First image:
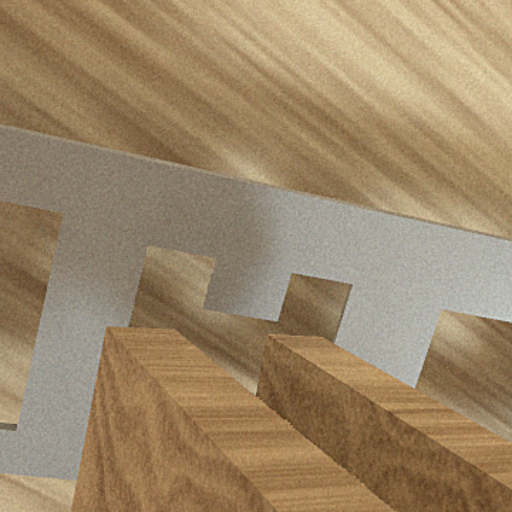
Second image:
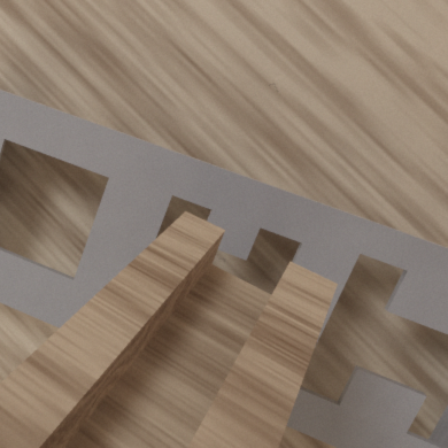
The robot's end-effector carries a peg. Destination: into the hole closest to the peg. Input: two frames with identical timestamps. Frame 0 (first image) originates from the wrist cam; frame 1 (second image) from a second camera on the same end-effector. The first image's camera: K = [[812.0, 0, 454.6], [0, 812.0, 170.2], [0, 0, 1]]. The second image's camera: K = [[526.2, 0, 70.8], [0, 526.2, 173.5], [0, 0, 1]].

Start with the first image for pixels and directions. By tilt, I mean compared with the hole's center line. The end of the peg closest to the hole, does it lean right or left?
It leans left.
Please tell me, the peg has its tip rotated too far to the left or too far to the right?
Too far to the left.
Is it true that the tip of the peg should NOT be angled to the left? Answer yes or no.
yes
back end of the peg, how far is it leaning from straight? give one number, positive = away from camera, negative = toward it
-14°
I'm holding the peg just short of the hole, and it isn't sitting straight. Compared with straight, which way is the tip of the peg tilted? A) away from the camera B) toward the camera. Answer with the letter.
A
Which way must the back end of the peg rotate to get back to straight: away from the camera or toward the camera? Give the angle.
Away from the camera, 14°
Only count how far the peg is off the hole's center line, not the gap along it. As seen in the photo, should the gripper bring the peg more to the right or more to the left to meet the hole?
It should bring it more to the right.
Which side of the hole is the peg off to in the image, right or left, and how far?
Left, 4.8 mm
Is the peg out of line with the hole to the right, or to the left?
left
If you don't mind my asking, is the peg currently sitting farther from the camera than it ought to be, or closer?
farther
